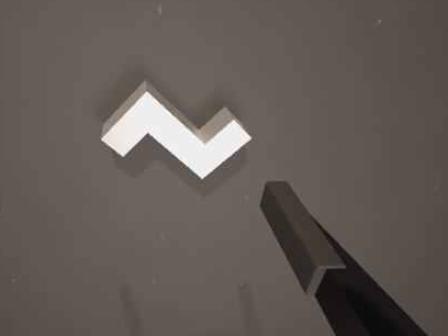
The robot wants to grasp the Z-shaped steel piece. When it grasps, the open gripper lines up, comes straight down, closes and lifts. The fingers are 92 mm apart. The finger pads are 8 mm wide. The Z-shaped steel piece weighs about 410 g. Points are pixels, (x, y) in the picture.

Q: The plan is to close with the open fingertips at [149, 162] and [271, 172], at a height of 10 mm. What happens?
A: It slips out as the fingers close.
